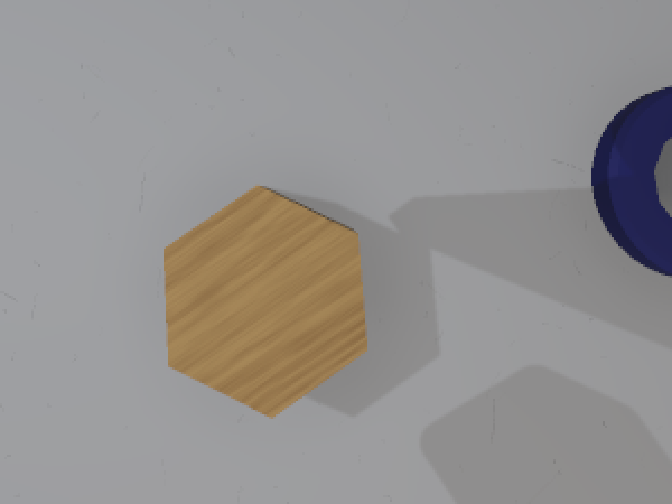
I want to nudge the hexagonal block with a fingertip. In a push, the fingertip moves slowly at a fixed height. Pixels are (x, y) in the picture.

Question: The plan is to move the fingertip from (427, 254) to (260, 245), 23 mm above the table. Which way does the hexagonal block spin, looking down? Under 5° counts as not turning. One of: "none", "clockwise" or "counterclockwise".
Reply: counterclockwise
